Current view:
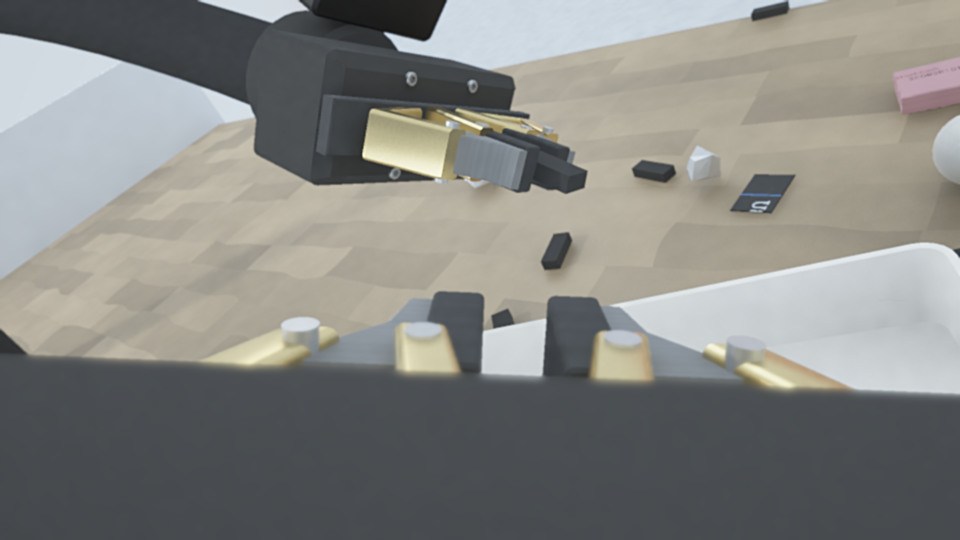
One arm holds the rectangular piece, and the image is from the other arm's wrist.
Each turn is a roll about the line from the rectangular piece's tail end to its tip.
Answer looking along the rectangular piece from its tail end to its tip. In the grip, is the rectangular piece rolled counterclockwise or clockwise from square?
Clockwise
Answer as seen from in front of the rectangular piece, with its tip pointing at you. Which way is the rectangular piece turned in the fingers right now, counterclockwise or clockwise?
Counterclockwise
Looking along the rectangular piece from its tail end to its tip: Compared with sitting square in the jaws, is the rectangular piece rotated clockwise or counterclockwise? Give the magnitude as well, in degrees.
11.5° clockwise
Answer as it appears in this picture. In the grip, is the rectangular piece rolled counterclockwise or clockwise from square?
Counterclockwise
